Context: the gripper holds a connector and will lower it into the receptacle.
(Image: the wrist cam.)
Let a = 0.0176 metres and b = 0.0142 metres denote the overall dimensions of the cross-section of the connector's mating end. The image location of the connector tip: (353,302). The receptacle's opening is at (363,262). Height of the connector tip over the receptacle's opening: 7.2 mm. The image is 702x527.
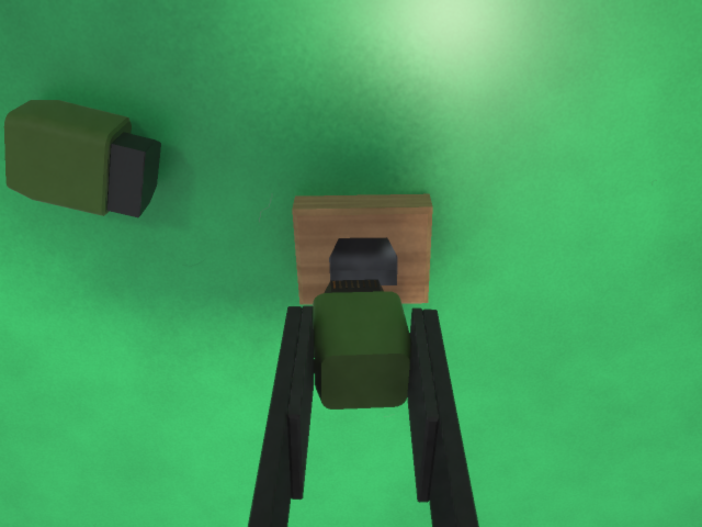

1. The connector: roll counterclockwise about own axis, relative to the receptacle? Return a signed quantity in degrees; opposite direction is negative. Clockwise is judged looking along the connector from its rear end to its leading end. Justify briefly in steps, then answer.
Across its leading end, its midline runs from (320,303) to (386,301)
Matched to the receptacle, that would run from (320,304) to (386,300)
So it's rolled about 2° clockwise
Final answer: -2
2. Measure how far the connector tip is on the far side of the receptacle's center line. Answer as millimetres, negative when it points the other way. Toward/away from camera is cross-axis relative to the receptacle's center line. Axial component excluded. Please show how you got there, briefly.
Leading end at (353,302), receptacle at (363,262)
Gap along the axis ≈ 7.2 mm
Pushed straight in, it lands at (354,287)
Its miss has a component of 25.4 px away from the camera
Scale that way ≈ 3.15 px/mm
Offset = 25.4 / 3.15 = 8.1 mm
Final answer: 8.1
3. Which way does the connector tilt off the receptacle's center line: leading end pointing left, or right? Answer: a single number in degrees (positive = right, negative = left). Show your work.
Leading end at (353,302)
30 mm back along its center line: (364,377)
If it were straight, that would be at (352,378)
The difference has a component of 11.9 px right
At about 4.51 px/mm, that's 11.9 / 4.51 = 2.6 mm
Its rear end leans asin(2.6 / 30) = 5° that way, so its leading end points left
Final answer: -5
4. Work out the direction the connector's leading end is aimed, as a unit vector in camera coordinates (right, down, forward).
[-0.08, -0.50, 0.86]
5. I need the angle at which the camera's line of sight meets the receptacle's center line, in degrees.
30°
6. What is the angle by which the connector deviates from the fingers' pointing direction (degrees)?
5°
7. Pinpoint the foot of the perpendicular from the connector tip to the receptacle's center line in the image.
(363,276)
